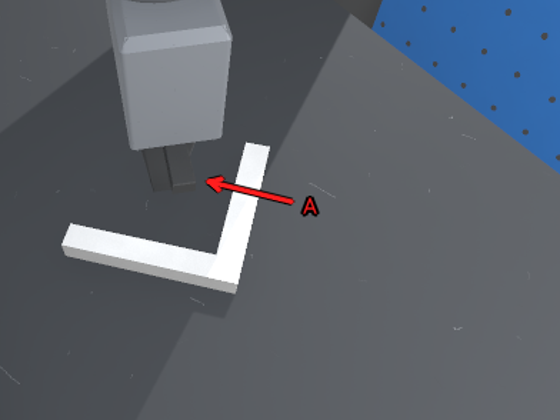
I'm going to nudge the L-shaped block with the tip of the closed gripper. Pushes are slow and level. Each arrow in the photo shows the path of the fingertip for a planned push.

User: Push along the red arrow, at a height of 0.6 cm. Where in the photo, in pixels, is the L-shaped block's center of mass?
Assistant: (194, 232)

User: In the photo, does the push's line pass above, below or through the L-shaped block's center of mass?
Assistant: Above it

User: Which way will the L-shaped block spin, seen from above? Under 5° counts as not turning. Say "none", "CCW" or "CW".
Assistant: CCW
